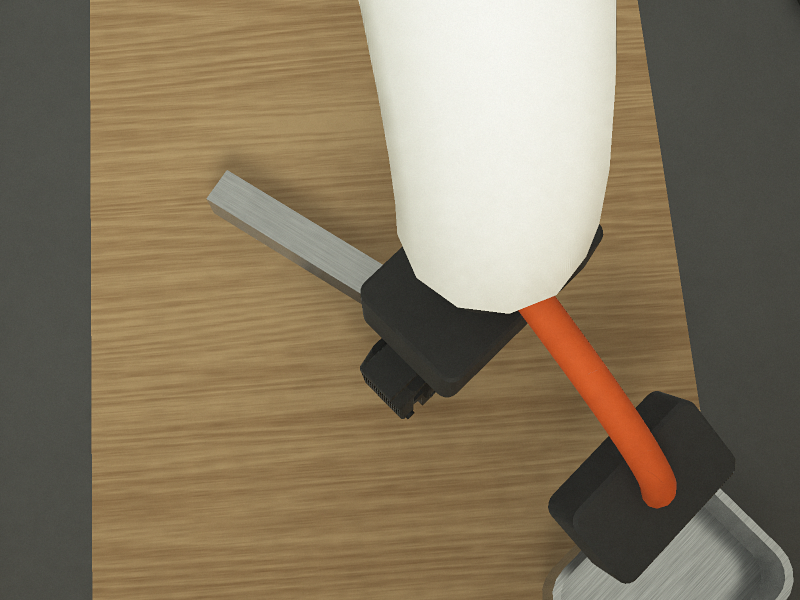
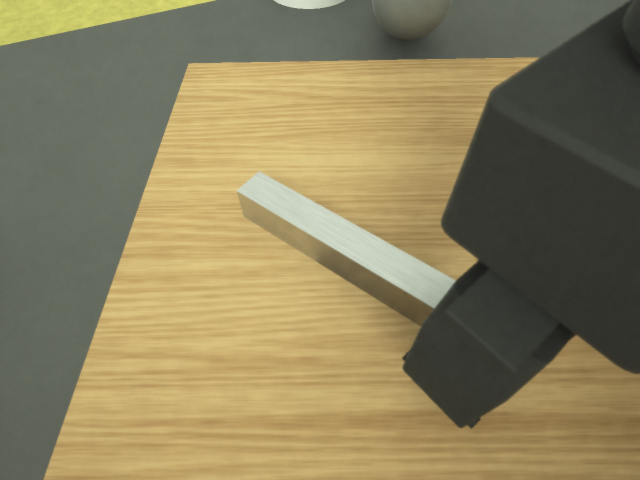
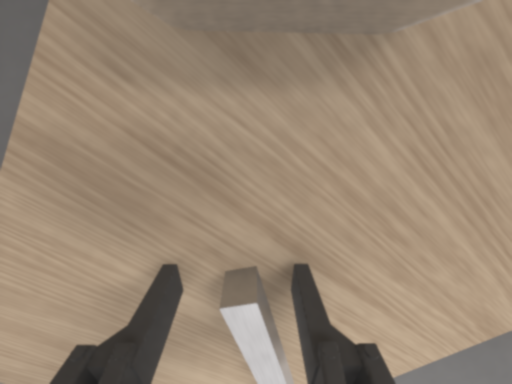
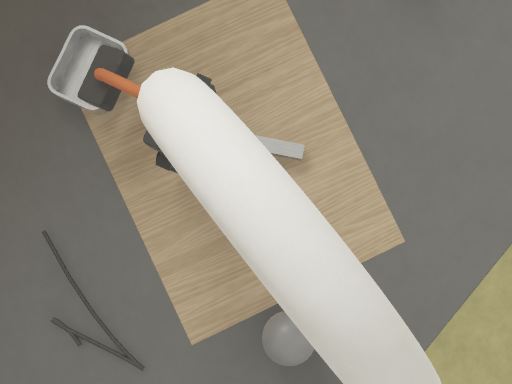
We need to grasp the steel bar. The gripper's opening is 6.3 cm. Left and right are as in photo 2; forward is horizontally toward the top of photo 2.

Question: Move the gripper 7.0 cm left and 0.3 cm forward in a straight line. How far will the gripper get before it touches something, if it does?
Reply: About 4.0 cm
